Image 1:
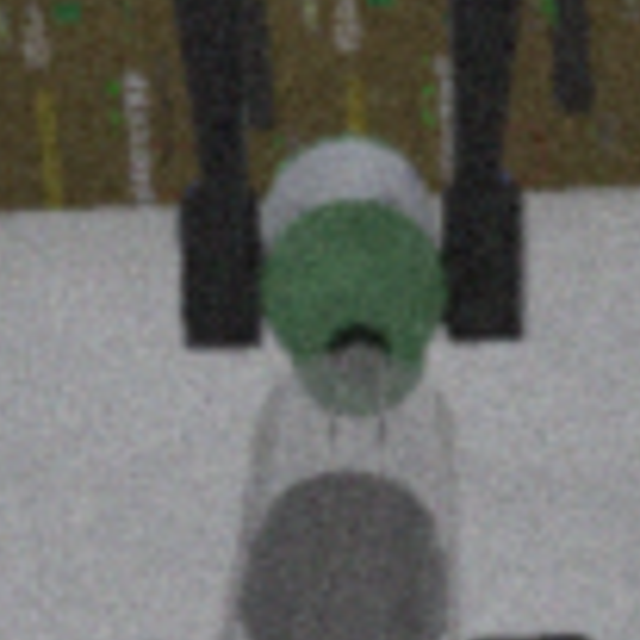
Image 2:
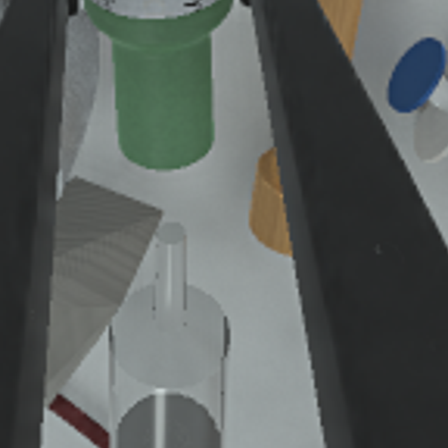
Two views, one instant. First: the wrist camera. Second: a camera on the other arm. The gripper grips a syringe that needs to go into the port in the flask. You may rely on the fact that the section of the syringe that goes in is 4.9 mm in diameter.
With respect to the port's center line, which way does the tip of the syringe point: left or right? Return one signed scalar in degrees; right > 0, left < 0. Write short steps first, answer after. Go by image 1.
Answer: Tip at (362, 364)
50 mm back along its center line: (343, 619)
If it were straight, that would be at (378, 571)
The difference has a component of 39.4 px left
At about 13.93 px/mm, that's 39.4 / 13.93 = 2.8 mm
Its back end leans asin(2.8 / 50) = 3° that way, so its tip points right
=> +3

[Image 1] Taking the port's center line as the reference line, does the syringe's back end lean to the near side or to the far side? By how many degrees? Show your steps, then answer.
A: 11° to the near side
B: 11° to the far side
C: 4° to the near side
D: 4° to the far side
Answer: Tip at (362, 364)
50 mm back along its center line: (343, 619)
If it were straight, that would be at (378, 571)
The difference has a component of 46.0 px to the far side
At about 13.0 px/mm, that's 46.0 / 13.0 = 3.5 mm
Its back end leans asin(3.5 / 50) = 4° that way, so its tip points to the near side
=> D

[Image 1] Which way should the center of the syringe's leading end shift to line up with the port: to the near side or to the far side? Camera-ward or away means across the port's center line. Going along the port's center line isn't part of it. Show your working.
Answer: Image 1: tip at (362, 364), port at (358, 354)
Image 2: tip at (171, 233), port at (166, 136)
Let g be the gap along the axis, d the offset away from image 1's camera, and s the offset to the right in image 1
s ≈ 0.2 mm
In image 1 it looks 0.9 mm out along the axis: 0.29 g + 0.96 d = 0.9
In image 2 it looks 12.3 mm out along the axis: 0.78 g - 0.63 d + 0.04 s = 12.3
Solving: g = 13.3 mm, d = -3.1 mm
=> far side

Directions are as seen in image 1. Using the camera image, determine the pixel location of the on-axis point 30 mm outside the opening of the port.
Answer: (366, 458)

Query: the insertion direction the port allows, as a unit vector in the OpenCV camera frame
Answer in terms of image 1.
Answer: [-0.04, -0.24, 0.97]

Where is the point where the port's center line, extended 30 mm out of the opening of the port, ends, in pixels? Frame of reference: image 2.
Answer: (175, 311)

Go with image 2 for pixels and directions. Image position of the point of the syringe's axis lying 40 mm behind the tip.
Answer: (167, 435)

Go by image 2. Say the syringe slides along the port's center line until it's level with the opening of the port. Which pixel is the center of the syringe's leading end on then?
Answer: (167, 152)

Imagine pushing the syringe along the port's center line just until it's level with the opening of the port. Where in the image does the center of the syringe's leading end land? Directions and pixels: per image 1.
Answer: (358, 323)
